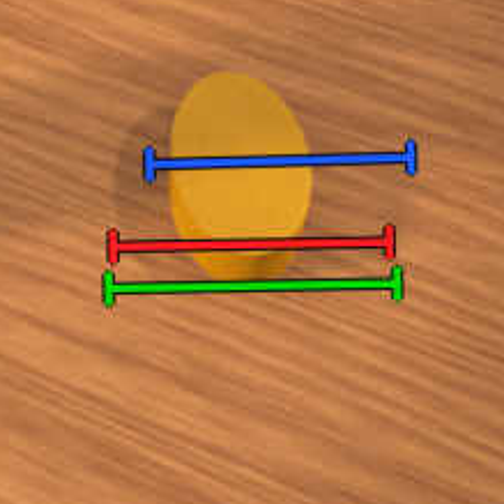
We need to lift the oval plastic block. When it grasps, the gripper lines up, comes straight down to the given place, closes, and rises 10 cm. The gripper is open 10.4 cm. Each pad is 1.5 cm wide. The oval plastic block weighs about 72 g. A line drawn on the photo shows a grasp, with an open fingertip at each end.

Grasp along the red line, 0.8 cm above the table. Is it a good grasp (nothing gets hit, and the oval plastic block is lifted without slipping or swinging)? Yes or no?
Yes
